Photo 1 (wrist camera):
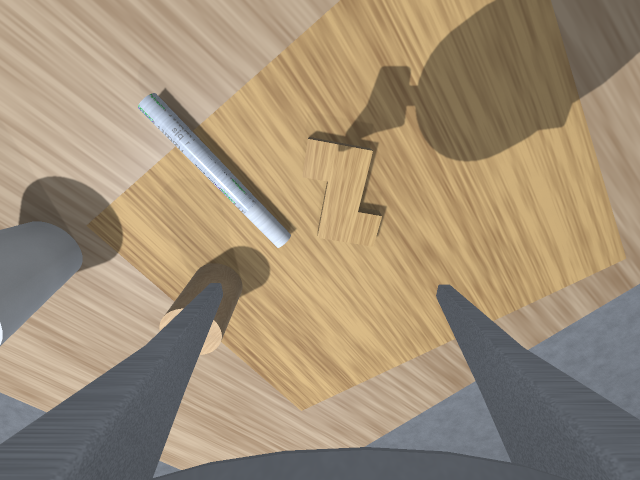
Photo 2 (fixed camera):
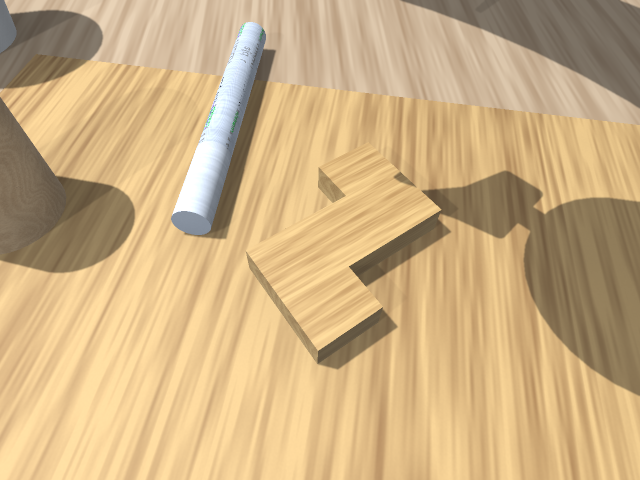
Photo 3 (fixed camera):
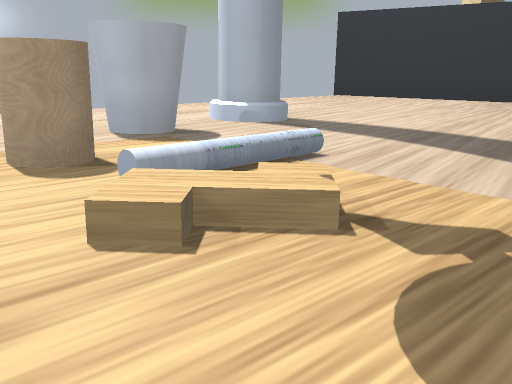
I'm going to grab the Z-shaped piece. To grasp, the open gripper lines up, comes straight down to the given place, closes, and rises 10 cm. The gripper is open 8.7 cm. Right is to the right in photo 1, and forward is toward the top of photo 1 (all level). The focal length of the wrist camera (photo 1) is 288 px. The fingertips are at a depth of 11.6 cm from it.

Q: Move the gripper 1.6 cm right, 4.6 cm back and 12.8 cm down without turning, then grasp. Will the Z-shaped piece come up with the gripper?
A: No.

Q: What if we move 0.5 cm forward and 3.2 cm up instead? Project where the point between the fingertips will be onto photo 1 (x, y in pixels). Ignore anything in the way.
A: (333, 339)

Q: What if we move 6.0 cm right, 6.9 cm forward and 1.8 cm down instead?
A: (498, 99)
